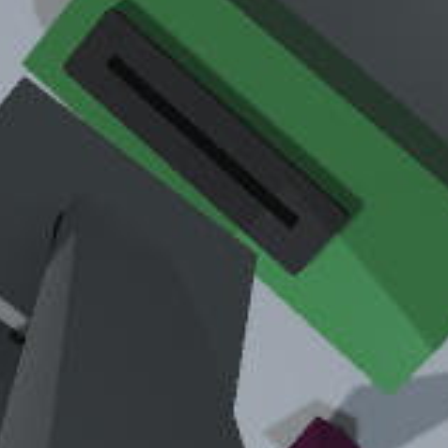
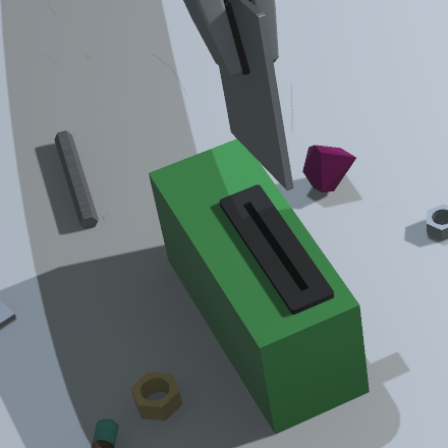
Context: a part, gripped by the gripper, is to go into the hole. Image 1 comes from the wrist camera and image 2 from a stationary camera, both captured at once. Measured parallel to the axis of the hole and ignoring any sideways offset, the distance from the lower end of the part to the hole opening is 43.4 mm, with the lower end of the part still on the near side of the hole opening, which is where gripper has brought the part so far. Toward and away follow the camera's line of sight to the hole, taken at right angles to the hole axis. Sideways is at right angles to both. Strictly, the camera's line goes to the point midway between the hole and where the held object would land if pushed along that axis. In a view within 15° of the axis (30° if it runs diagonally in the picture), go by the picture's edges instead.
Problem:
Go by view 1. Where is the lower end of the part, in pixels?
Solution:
(137, 170)

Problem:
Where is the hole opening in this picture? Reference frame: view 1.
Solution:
(200, 140)

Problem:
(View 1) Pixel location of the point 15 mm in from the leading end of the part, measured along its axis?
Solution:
(123, 203)

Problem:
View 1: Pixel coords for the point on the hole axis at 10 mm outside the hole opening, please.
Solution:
(188, 146)

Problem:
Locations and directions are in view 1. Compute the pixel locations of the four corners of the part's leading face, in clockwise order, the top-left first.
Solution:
(24, 75), (257, 253), (248, 263), (15, 86)

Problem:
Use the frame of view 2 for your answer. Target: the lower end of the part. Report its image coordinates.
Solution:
(261, 160)

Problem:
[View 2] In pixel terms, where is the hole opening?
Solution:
(275, 245)

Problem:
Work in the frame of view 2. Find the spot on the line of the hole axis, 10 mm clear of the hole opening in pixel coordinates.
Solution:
(272, 226)

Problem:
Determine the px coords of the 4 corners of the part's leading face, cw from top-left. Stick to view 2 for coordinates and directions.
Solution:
(231, 133), (237, 130), (293, 188), (286, 191)

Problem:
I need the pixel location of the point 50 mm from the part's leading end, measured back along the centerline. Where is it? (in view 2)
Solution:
(238, 29)

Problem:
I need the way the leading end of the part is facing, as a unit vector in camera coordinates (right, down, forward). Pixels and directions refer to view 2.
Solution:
[0.08, 0.83, 0.55]

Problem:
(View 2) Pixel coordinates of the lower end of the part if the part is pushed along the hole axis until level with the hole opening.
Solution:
(275, 245)

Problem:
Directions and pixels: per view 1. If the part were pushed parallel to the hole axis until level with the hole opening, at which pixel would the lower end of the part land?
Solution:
(200, 139)

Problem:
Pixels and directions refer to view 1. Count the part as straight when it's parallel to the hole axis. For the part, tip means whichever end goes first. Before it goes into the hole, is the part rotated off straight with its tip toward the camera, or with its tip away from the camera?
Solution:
It's rotated with its tip away from the camera.

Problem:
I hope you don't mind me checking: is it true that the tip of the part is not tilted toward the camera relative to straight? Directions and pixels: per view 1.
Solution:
Yes

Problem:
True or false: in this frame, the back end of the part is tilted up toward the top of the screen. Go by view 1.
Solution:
False

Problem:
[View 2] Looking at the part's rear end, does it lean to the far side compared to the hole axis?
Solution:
yes

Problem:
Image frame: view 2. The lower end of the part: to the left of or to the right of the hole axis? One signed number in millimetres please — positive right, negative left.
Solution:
0.0
